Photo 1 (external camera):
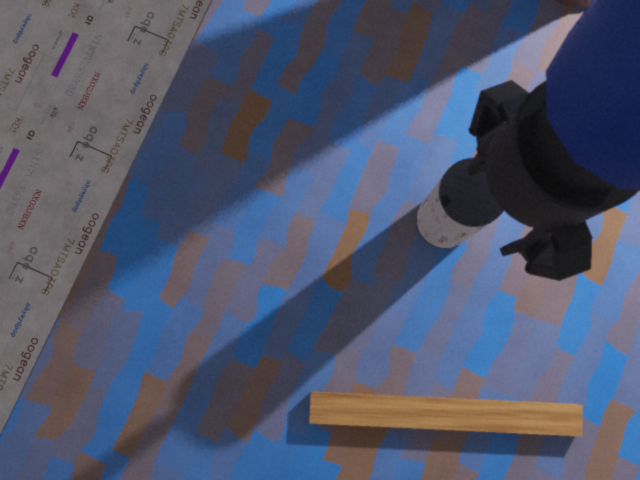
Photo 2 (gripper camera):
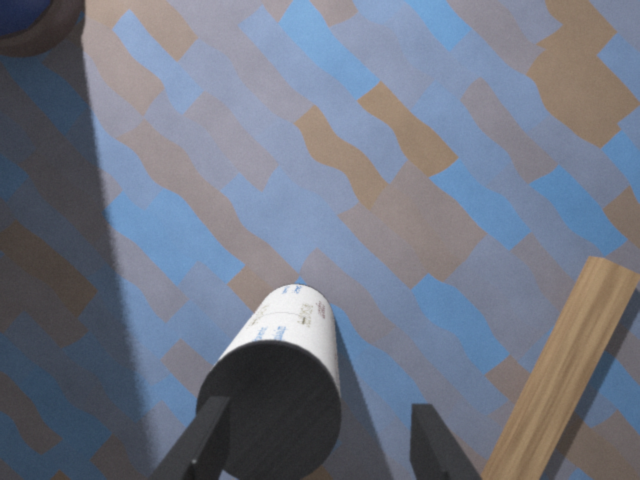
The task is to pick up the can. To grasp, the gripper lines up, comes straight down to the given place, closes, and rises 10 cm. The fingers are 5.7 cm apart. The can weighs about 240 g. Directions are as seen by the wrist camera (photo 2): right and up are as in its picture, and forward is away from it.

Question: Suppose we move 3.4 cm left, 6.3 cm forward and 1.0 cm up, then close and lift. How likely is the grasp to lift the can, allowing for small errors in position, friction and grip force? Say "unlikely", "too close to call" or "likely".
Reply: unlikely

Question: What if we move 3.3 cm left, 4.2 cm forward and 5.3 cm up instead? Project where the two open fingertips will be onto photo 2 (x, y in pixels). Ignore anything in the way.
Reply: (175, 254) and (310, 258)

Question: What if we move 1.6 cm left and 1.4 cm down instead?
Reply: (180, 469) and (359, 476)

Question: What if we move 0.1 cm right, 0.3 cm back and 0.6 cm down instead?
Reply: (231, 448) and (416, 454)

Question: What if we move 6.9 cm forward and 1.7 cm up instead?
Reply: (261, 326) and (378, 330)

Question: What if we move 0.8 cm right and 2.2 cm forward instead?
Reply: (264, 397) and (418, 402)

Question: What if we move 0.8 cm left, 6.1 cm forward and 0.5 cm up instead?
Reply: (242, 354) and (364, 358)

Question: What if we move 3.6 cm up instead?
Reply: (230, 311) and (410, 317)

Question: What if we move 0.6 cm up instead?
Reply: (230, 406) and (410, 412)
